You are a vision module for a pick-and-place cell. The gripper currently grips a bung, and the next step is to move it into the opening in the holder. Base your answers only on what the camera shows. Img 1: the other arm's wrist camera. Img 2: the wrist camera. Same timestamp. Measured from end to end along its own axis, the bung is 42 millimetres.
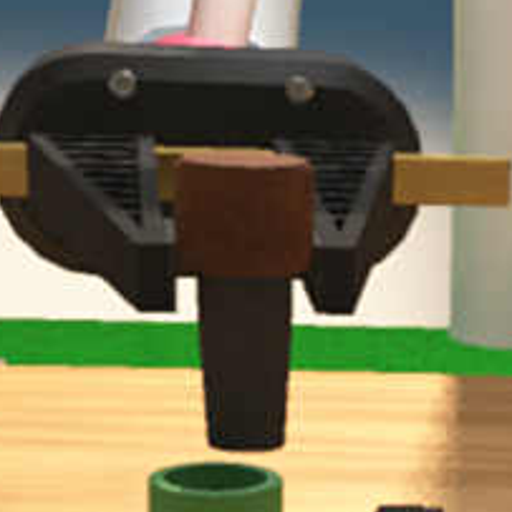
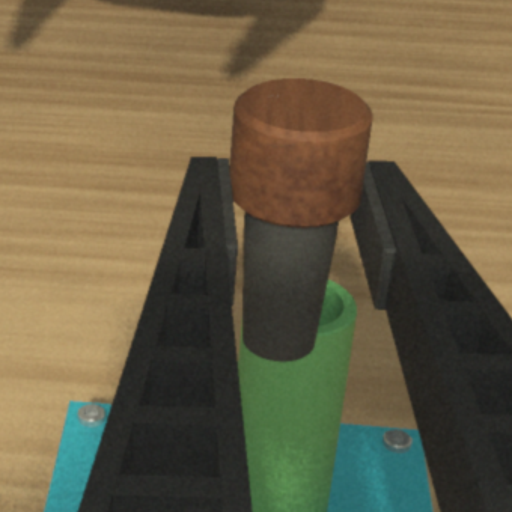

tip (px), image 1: (246, 443)
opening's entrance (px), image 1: (215, 477)
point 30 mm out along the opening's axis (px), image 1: (212, 269)
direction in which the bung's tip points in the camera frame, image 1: [-0.05, 0.93, 0.35]
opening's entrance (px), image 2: (300, 302)
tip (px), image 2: (278, 339)
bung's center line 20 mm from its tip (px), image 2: (289, 234)
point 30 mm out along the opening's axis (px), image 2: (318, 146)
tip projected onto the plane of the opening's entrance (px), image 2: (277, 347)
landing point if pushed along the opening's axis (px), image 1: (246, 454)

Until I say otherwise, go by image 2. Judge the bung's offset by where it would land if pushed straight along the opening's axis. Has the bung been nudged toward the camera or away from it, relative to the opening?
Toward it

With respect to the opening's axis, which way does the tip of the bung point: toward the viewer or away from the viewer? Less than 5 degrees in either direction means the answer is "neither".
neither

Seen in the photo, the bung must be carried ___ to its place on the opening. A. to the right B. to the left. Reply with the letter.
A
